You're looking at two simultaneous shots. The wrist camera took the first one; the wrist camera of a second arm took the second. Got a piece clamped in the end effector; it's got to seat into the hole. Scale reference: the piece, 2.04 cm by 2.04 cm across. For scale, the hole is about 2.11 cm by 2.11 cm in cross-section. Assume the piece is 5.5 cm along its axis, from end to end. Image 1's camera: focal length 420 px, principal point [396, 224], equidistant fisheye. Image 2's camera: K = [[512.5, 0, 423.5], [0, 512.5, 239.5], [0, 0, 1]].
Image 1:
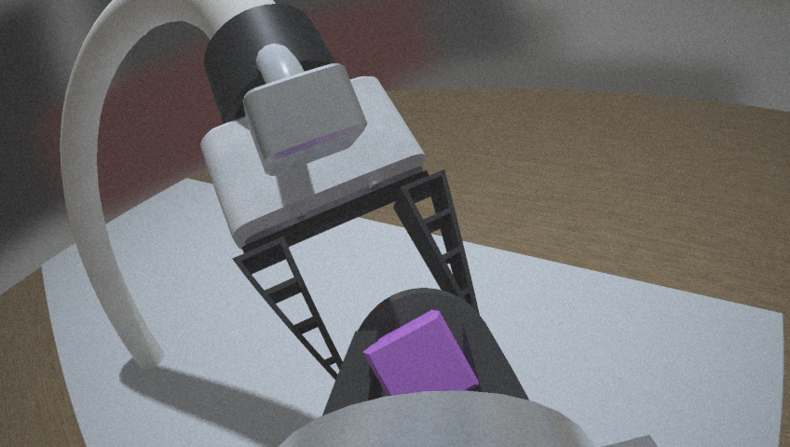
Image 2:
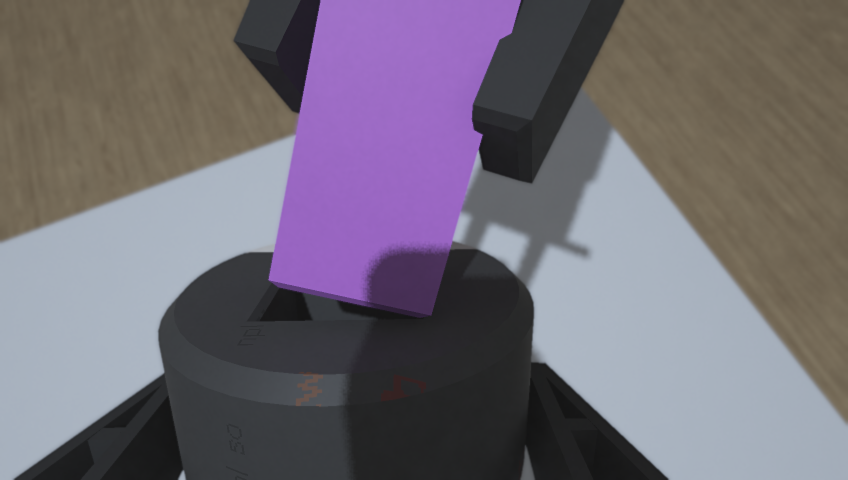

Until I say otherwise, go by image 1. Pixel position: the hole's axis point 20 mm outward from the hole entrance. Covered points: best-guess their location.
[443, 352]
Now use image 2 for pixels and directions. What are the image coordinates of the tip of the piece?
[355, 277]
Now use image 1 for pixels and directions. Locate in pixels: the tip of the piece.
[420, 347]
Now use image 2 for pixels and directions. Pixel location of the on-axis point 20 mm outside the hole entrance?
[337, 152]
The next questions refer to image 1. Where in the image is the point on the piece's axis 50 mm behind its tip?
[421, 367]
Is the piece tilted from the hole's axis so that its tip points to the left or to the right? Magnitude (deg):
Right, 12°
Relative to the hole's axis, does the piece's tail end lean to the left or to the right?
Left
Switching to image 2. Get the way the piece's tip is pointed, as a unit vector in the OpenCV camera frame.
[-0.25, 0.93, 0.26]
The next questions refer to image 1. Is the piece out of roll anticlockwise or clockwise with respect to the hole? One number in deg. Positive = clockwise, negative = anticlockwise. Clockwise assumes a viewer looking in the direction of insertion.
-1
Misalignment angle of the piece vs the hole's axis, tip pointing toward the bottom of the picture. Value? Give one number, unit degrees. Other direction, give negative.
-9
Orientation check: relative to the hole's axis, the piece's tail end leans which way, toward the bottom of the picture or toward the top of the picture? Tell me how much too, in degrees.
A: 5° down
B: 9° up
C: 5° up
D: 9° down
D
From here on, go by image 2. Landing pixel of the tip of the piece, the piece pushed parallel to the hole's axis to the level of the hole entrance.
[356, 295]
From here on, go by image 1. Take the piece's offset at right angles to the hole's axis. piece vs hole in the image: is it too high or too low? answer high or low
high
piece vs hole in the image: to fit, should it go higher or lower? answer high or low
low
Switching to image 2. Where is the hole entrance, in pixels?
[346, 284]
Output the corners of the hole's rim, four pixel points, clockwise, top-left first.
[292, 260], [415, 258], [415, 315], [256, 318]
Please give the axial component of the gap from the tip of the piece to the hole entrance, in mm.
2.9 mm
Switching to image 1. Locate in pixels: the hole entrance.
[428, 355]
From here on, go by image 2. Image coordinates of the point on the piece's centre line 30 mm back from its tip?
[406, 62]
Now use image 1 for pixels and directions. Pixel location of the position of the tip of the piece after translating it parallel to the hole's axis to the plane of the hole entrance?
[419, 348]
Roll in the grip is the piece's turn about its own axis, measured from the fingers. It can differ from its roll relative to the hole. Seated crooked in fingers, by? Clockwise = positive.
-24°
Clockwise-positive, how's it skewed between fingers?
-24°
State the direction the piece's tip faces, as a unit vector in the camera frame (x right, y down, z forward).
[0.05, 0.20, 0.98]
